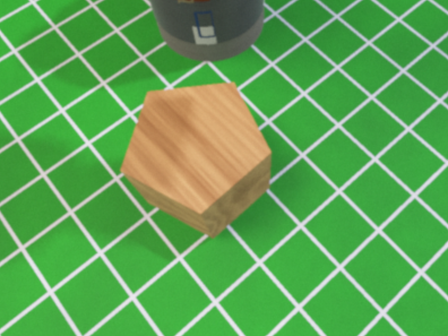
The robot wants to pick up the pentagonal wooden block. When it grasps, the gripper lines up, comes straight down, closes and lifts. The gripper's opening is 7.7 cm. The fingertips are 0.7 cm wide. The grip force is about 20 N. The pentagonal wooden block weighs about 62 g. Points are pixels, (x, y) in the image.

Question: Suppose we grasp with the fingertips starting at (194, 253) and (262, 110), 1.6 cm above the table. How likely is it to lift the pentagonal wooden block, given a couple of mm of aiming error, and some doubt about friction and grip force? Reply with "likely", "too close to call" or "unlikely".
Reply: likely
